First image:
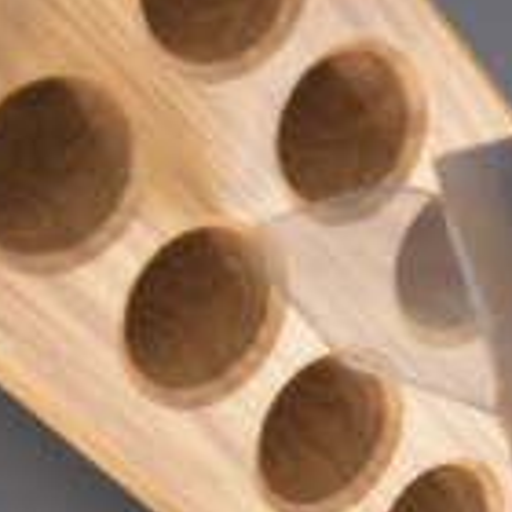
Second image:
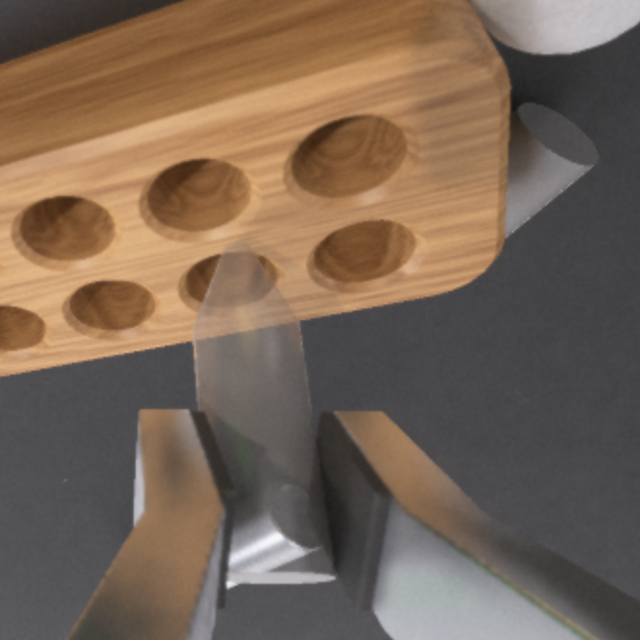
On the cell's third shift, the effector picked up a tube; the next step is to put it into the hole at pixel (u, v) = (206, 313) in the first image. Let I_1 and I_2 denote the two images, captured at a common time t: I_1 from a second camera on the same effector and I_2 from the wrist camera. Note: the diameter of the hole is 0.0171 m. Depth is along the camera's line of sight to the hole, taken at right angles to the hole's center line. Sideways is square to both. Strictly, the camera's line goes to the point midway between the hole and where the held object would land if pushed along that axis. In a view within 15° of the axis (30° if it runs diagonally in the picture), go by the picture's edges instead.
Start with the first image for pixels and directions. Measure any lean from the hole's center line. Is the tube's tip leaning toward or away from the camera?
It's leaning toward the camera.
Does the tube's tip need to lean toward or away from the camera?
It needs to lean away from the camera.
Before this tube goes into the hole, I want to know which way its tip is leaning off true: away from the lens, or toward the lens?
Toward the lens
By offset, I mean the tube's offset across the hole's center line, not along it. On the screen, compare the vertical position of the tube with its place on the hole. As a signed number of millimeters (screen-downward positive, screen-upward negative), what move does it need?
+8.7 mm
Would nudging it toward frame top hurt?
Yes
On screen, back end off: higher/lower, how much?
Higher, 11°
